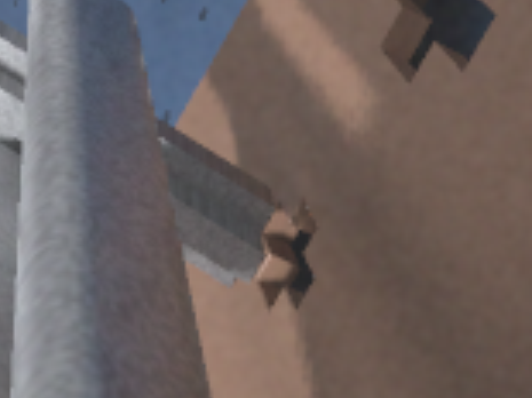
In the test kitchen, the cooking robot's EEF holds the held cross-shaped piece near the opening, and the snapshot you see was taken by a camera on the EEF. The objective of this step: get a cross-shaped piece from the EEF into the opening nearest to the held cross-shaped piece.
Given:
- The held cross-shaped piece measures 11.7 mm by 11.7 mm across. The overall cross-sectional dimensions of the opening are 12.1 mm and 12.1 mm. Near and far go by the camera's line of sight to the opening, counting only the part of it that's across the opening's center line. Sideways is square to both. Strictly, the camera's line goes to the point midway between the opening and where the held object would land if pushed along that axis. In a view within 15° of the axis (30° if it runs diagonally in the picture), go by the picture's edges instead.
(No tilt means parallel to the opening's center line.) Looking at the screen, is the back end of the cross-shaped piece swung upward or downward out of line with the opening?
upward
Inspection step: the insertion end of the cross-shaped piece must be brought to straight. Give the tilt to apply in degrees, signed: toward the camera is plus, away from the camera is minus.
-12°
